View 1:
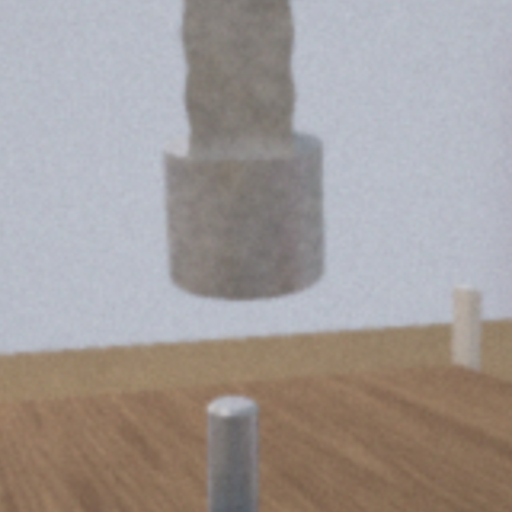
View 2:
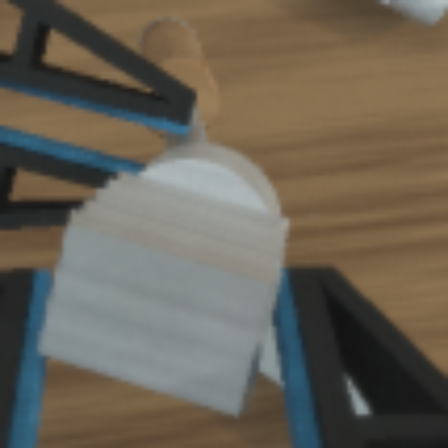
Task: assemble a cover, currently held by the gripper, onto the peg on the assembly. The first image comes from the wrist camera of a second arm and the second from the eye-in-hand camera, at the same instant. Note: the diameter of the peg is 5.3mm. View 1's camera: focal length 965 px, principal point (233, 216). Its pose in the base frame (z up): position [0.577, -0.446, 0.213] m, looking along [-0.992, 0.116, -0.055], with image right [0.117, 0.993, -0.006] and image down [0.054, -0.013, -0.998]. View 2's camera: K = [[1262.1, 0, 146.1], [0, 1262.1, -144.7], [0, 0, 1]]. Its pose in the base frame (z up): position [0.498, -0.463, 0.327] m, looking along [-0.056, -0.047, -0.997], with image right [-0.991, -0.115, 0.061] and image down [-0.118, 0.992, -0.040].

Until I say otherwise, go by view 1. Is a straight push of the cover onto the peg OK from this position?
Not yet. Swing the cover's rear end 9 degrees away from the camera, pivoting on its leading end. Shift the cover 1.3 mm left and 0.7 mm toward the camera. Then slide it straight on.
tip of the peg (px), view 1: (233, 402)
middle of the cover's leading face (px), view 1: (246, 274)
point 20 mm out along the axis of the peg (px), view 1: (233, 206)
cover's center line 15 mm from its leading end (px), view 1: (241, 127)
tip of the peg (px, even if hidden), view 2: (194, 180)
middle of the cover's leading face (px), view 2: (203, 223)
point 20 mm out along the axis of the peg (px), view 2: (202, 225)
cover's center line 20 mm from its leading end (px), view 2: (181, 264)
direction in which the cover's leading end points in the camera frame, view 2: [0.13, 0.11, 0.98]
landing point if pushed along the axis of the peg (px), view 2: (197, 194)
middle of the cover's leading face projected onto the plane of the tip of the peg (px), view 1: (246, 400)
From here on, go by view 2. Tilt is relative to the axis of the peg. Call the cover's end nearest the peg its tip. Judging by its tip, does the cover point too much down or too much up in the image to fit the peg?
down
